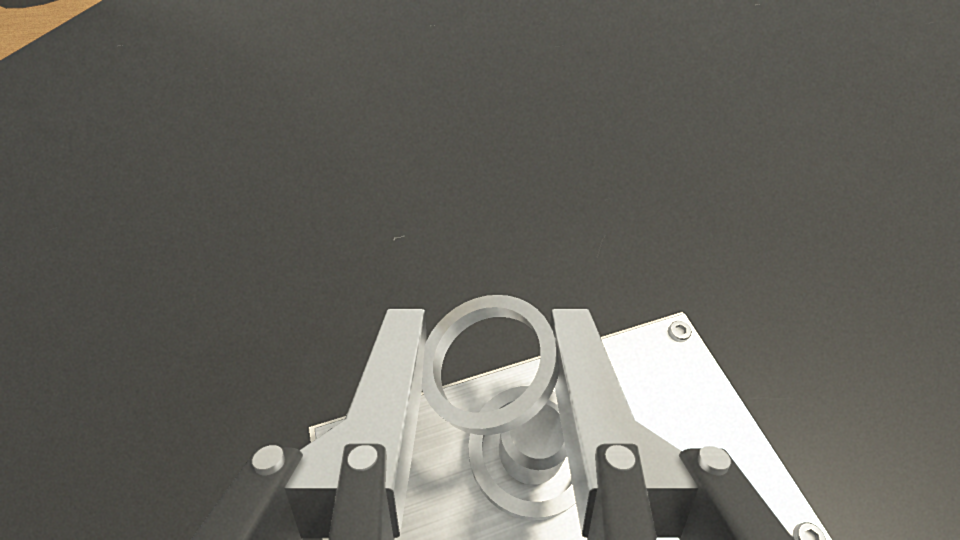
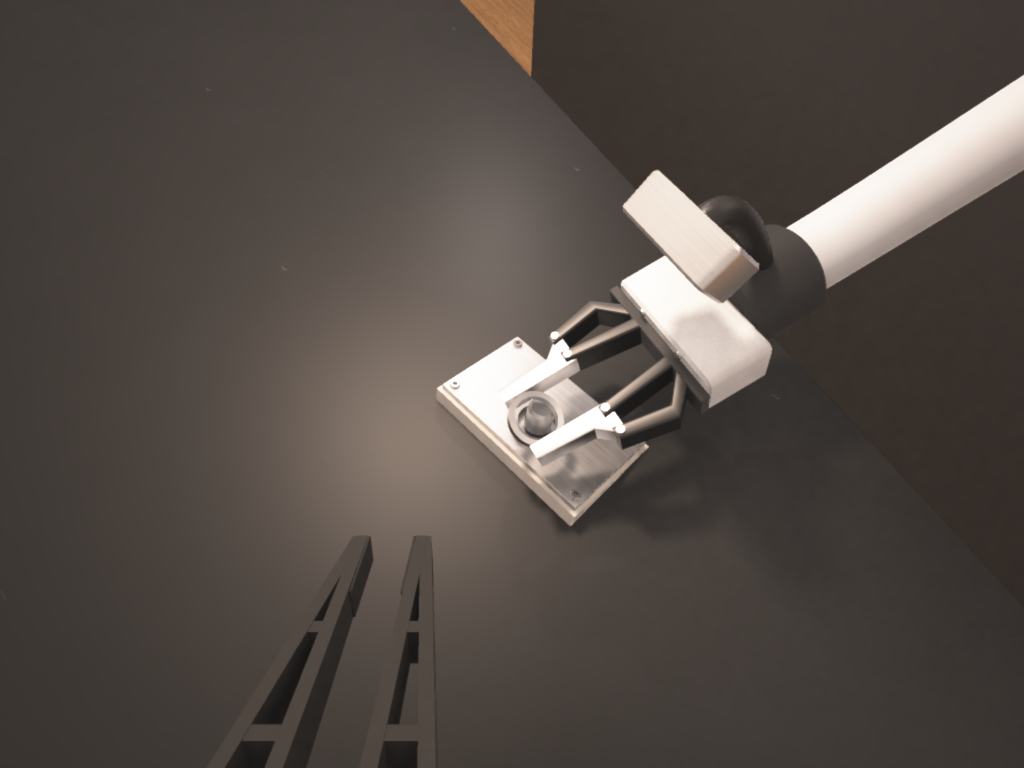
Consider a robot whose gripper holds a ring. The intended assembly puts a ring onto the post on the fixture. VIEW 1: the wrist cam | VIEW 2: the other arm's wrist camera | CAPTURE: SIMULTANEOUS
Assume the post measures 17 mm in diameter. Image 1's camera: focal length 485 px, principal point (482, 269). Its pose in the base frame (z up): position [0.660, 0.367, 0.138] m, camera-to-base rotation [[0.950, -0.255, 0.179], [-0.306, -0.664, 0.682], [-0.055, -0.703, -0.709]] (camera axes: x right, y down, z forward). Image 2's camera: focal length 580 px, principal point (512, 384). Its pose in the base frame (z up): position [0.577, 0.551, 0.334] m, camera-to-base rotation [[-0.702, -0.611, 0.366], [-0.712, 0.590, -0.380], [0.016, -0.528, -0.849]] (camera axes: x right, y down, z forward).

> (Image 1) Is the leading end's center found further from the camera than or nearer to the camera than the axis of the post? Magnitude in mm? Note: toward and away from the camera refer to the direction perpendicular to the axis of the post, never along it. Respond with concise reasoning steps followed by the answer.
Image 1: leading end at (491, 365), post at (537, 429)
Image 2: leading end at (534, 420), post at (542, 407)
Let g be the gap along the axis, d the offset away from image 1's camera, and s the offset to the right in image 1
s ≈ -12.8 mm
In image 1 it looks 10.1 mm out along the axis: 0.31 g + 0.94 d + 0.17 s = 10.1
In image 2 it looks -8.8 mm out along the axis: 0.62 g - 0.41 d + 0.67 s = -8.8
Solving: g = 6.8 mm, d = 10.8 mm
So: further, 10.8 mm

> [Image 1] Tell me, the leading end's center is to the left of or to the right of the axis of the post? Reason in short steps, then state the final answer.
Leading end at (491, 365), post at (537, 429)
Gap along the axis ≈ 6.7 mm
Pushed straight on, it lands at (491, 376)
Its miss has a component of 53.8 px to the left
Scale that way ≈ 4.21 px/mm
Offset = 53.8 / 4.21 = 12.8 mm
So: left

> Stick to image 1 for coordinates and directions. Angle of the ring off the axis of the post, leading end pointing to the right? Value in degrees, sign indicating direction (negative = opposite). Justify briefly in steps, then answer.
Leading end at (491, 365)
10 mm back along its center line: (477, 347)
If it were straight, that would be at (492, 346)
The difference has a component of 14.4 px to the left
At about 4.56 px/mm, that's 14.4 / 4.56 = 3.2 mm
Its rear end leans asin(3.2 / 10) = 19° that way, so its leading end points to the right
So: 19
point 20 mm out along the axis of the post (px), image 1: (547, 398)
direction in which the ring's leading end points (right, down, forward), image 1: [0.32, 0.55, 0.77]
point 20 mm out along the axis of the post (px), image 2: (549, 386)
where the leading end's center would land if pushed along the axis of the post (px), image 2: (532, 427)
